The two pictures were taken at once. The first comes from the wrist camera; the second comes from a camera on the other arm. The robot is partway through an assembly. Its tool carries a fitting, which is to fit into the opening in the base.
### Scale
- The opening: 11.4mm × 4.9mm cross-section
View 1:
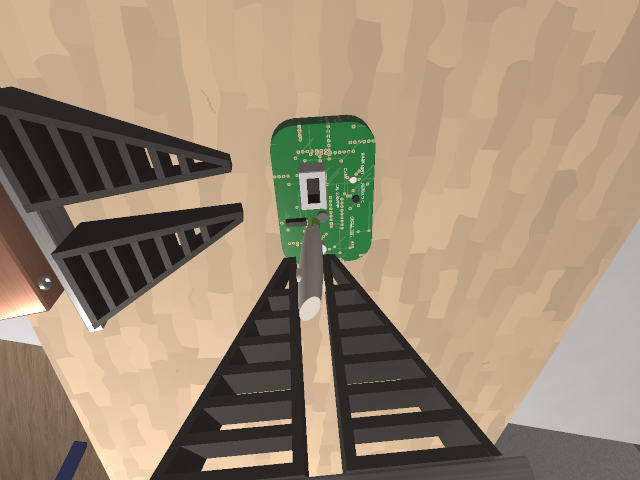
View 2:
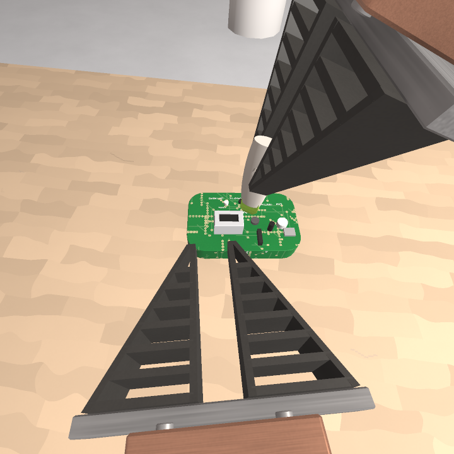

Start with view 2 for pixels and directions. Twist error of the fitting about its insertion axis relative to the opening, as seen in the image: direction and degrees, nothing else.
clockwise 26°

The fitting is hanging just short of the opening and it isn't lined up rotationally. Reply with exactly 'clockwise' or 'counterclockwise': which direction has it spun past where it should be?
clockwise

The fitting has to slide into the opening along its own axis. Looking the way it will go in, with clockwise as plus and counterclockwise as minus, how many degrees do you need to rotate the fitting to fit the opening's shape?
-26°

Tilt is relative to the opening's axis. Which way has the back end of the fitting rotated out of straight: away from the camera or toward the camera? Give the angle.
Toward the camera, 3°

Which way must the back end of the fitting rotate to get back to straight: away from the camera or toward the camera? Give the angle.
Away from the camera, 3°

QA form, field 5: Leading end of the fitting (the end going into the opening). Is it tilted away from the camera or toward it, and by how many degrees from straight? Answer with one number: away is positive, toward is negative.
3°

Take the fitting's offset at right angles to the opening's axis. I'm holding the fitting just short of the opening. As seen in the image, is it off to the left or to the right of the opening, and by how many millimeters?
To the right, 10.6 mm

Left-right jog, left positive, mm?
10.6 mm

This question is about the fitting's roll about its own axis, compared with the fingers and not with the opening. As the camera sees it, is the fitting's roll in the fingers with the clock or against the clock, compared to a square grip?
with the clock

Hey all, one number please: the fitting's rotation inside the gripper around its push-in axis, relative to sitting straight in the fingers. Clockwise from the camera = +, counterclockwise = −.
26°
